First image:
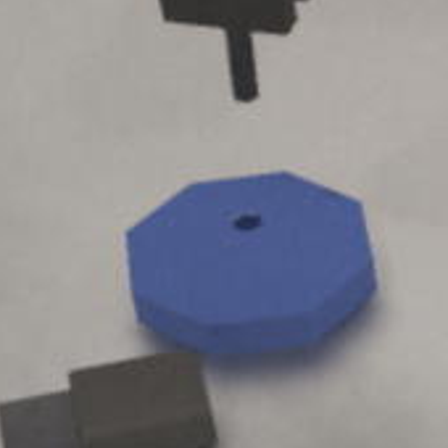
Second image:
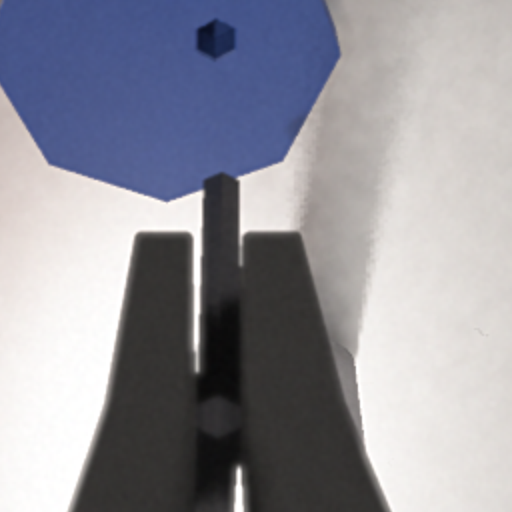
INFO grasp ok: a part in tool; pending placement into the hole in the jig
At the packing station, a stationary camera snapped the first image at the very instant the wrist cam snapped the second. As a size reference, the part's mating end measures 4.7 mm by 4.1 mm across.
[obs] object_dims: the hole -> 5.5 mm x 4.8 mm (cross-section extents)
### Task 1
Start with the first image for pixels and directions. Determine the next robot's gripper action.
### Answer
Tilt the part's tail end 2° left and 3° farther from the camera, pivoting on its tip. Move the part 3 mm left and 1 mm farther from the camera. Then slide it straight in.
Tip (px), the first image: [245, 96]
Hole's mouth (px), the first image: [247, 221]
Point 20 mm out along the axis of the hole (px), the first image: [230, 124]
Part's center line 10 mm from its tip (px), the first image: [239, 45]
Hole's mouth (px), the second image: [215, 40]
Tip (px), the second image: [221, 187]
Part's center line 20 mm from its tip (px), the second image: [219, 314]
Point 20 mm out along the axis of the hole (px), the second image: [220, 128]
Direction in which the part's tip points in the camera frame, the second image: [0.04, -0.73, 0.68]
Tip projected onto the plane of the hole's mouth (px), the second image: [216, 66]
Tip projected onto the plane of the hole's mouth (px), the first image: [267, 223]
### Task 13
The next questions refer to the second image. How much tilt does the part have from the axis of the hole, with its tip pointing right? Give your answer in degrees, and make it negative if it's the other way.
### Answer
2
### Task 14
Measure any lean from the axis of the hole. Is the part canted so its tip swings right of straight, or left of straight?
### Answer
Right
